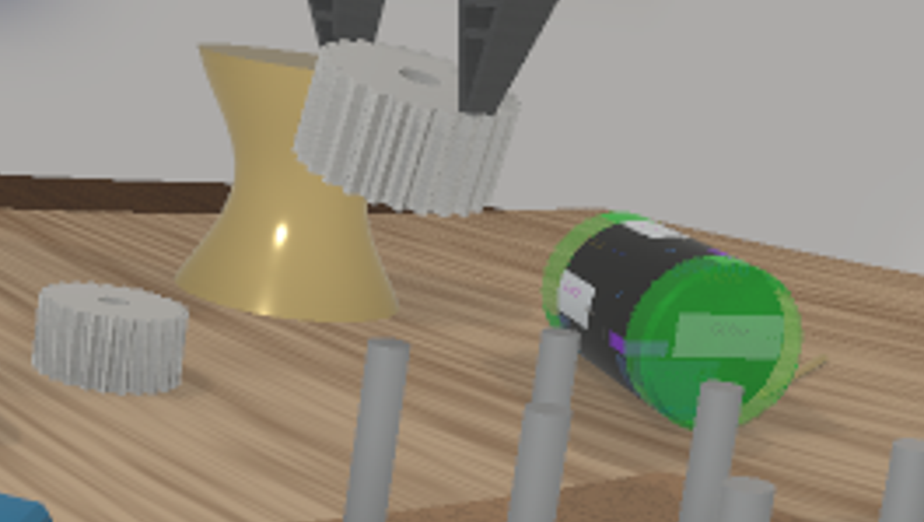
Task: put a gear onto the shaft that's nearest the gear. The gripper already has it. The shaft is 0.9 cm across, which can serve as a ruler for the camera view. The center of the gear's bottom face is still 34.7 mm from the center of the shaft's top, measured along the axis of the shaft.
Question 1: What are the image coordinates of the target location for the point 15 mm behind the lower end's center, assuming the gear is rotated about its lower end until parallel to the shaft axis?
[401, 105]
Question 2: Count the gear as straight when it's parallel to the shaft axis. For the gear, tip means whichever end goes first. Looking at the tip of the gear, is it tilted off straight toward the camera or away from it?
Away
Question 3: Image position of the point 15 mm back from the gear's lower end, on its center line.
[410, 110]
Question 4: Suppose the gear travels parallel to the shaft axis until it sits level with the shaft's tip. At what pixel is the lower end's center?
[371, 325]
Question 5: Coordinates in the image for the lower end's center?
[392, 172]
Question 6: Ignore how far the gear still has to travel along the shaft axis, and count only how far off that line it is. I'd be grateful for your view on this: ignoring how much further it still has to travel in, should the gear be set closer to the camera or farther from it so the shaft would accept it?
closer
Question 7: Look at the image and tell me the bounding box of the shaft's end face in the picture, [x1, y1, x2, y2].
[368, 337, 410, 348]
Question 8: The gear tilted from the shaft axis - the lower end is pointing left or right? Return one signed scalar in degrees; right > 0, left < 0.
-8
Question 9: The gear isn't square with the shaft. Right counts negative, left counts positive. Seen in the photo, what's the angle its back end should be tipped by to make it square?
8°
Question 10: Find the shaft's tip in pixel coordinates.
[389, 342]
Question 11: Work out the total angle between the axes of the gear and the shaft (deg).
15
